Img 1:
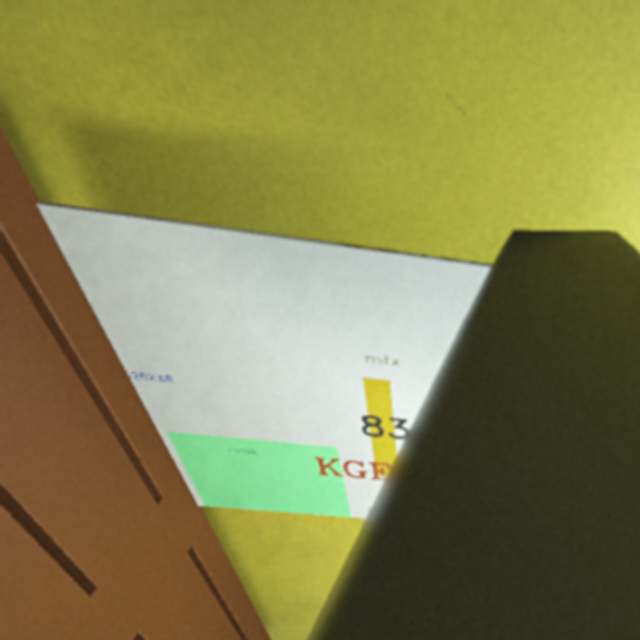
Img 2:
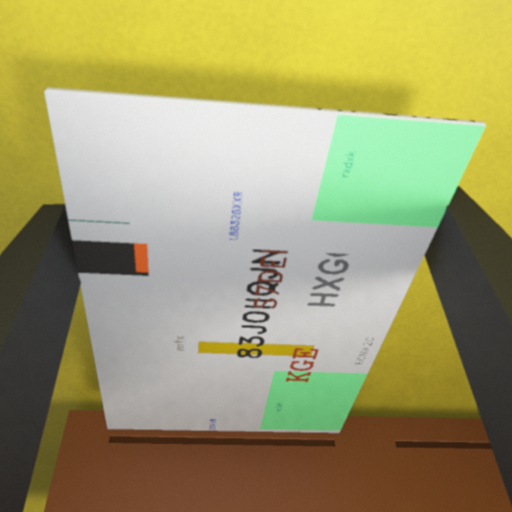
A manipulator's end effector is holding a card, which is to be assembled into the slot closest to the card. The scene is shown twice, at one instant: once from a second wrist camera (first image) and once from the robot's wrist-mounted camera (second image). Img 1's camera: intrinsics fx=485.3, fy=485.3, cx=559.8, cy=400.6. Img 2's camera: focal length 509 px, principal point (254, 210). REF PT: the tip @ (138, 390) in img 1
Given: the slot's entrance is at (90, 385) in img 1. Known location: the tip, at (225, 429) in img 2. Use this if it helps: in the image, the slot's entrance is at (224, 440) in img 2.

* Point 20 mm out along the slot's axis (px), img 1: (239, 399)
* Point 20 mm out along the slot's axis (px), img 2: (230, 399)
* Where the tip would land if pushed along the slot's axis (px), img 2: (223, 441)
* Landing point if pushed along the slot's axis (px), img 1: (89, 385)

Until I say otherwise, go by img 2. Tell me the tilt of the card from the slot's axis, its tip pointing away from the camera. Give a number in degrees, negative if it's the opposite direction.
0

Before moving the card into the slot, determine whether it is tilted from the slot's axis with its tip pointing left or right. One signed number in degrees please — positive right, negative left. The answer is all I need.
0

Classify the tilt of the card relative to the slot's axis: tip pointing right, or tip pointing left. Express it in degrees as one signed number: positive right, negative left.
0

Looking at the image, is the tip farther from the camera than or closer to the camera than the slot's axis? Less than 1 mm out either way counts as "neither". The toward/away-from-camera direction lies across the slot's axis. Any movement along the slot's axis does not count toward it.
neither
